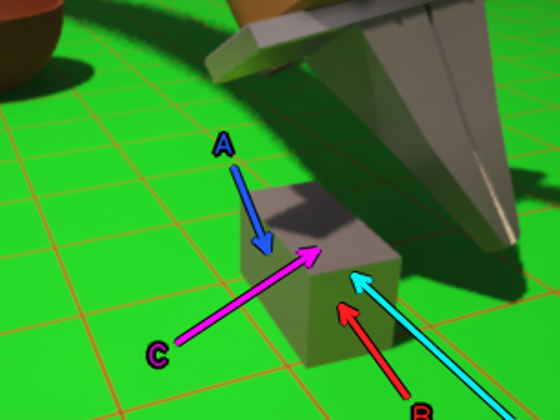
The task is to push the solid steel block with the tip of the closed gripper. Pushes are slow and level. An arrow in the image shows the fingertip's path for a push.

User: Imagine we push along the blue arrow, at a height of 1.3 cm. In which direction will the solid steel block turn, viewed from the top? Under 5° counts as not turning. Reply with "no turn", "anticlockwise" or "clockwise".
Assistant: anticlockwise
